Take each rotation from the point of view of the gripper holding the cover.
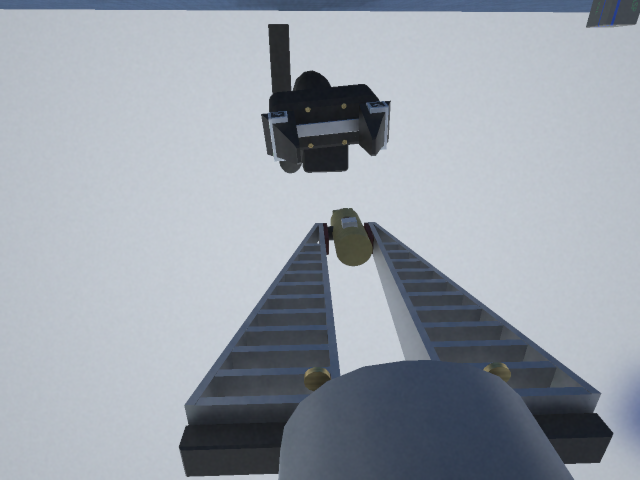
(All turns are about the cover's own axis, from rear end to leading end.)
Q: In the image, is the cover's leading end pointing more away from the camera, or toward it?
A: Away

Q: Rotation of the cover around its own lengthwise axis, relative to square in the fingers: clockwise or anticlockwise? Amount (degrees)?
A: Anticlockwise, 6.2°

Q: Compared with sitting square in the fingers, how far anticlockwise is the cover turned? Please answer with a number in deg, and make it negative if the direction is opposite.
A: 6.2
